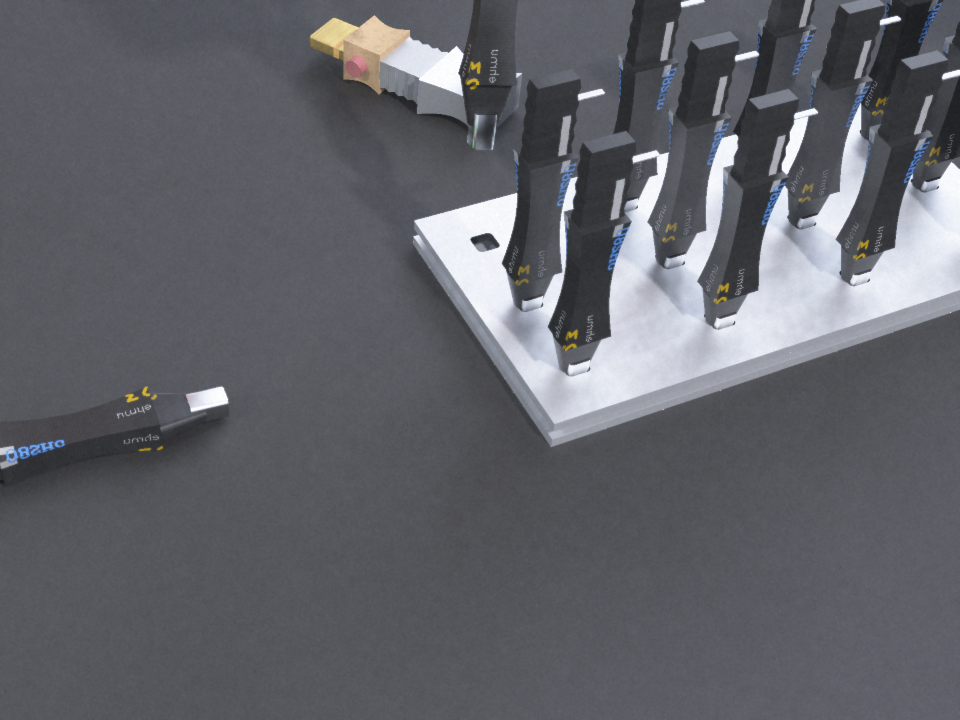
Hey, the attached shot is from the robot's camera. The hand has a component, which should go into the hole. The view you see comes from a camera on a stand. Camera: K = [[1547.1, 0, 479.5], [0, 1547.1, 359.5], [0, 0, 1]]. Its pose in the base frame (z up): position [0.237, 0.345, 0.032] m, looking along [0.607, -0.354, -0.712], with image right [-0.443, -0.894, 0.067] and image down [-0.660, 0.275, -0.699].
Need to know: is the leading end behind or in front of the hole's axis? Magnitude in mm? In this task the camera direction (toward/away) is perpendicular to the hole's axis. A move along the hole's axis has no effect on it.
in front, 0.3 mm
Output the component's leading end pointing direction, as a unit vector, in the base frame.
[-0.27, 0.18, -0.95]
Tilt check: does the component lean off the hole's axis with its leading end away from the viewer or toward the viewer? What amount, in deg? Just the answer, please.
toward, 19 degrees
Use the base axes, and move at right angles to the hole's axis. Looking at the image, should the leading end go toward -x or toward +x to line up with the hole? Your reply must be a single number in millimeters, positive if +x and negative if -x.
-1.3
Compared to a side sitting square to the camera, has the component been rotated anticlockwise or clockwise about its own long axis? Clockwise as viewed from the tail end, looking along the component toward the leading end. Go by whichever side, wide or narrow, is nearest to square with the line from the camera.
anticlockwise
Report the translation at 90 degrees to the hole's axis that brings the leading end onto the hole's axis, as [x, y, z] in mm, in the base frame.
[-1.3, -2.8, 0.0]
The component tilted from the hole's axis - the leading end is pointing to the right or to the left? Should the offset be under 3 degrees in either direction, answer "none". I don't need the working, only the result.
none
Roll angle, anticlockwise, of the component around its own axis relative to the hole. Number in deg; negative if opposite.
-13
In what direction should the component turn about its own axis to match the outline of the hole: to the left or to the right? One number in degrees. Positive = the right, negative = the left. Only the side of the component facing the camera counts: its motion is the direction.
13
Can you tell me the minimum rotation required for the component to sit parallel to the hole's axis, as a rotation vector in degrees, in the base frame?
[-10, -16, 0]
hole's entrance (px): [485, 242]
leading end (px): [480, 145]
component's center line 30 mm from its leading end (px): [494, 13]
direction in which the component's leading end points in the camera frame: [-0.10, 0.89, 0.45]
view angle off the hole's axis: 49 degrees
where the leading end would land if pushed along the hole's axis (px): [472, 242]
